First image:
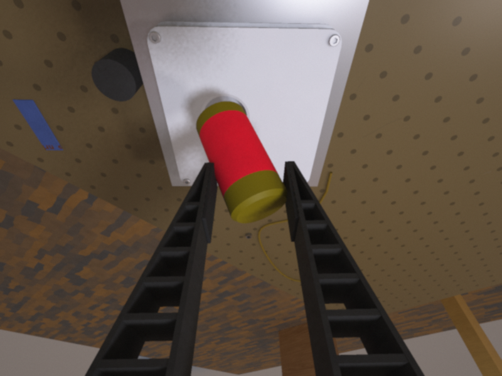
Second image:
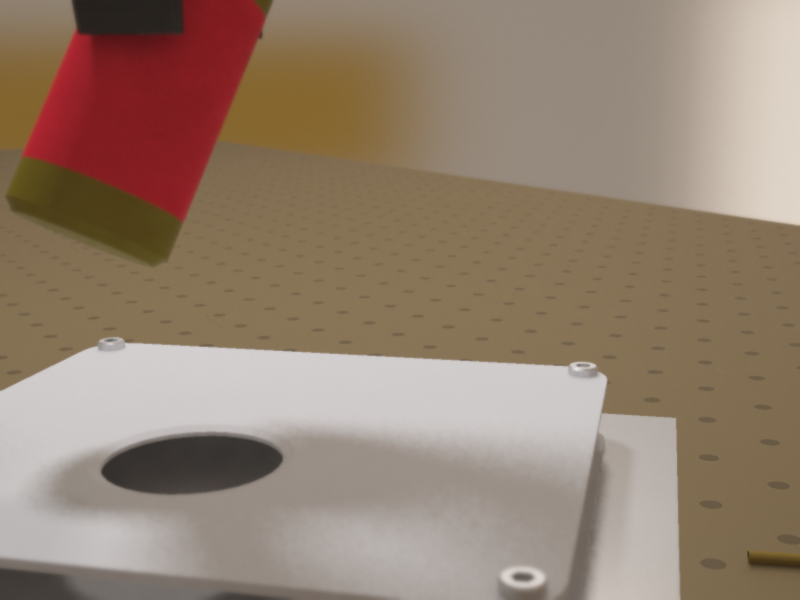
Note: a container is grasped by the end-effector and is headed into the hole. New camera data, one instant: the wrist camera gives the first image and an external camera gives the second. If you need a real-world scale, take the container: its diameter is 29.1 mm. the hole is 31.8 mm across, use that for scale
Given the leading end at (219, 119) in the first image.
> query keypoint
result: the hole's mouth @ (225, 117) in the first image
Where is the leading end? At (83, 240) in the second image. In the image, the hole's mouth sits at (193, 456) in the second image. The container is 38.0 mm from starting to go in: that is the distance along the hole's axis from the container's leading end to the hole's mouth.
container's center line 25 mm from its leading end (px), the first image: (235, 152)
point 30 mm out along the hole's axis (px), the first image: (222, 139)
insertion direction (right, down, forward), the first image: [-0.01, -0.69, 0.72]
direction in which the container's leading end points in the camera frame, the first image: [-0.38, -0.82, 0.44]
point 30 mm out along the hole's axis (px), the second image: (184, 289)
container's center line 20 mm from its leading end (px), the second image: (127, 134)
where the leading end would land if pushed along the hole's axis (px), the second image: (97, 448)
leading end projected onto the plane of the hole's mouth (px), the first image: (224, 92)

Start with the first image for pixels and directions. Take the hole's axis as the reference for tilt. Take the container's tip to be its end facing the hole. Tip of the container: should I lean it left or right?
Right.

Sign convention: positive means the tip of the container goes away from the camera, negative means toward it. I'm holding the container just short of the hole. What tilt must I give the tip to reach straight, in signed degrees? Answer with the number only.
13

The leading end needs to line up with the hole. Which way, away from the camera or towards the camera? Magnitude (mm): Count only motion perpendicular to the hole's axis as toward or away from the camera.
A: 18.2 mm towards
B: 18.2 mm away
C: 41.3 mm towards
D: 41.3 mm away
B

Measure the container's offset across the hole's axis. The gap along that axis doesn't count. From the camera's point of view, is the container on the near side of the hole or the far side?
The near side.

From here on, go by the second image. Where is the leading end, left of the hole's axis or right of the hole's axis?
left
